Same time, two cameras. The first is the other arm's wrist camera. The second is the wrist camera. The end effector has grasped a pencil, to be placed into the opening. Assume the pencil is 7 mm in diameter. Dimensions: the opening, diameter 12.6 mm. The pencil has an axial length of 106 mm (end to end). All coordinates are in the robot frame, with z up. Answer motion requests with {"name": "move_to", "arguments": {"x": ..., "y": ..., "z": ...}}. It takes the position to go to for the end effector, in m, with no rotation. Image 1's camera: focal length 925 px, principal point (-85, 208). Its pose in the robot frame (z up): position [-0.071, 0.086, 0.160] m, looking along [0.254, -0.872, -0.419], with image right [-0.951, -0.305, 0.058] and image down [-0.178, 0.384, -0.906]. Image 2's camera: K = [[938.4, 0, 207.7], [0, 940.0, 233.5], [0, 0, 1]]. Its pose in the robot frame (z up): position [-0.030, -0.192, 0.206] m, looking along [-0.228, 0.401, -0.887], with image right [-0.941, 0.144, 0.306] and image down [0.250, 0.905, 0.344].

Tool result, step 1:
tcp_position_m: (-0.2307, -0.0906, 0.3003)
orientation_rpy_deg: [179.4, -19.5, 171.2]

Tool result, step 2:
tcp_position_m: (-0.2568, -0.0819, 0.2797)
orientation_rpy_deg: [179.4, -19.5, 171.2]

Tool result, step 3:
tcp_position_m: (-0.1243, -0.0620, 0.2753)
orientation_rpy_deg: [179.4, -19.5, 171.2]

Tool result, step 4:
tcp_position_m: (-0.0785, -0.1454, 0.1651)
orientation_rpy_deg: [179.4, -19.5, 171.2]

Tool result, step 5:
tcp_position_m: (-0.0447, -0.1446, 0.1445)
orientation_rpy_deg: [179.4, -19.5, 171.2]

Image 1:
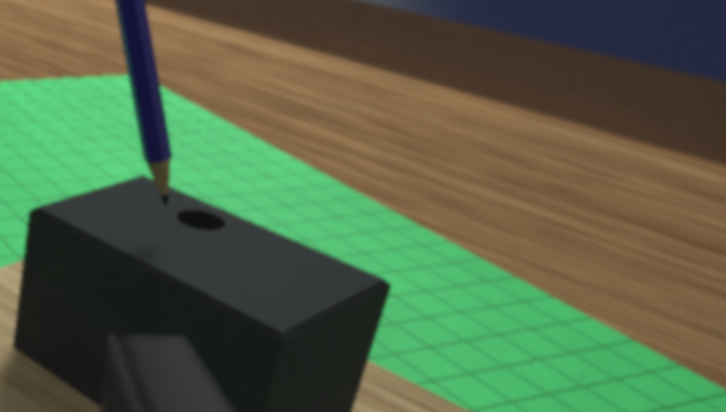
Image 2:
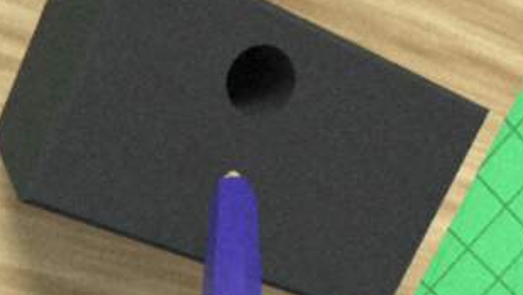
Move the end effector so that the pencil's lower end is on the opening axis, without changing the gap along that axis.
{"name": "move_to", "arguments": {"x": -0.0541, "y": -0.1564, "z": 0.1445}}
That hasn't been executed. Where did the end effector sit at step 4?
(-0.0785, -0.1454, 0.1651)
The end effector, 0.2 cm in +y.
{"name": "move_to", "arguments": {"x": -0.0447, "y": -0.1426, "z": 0.1445}}
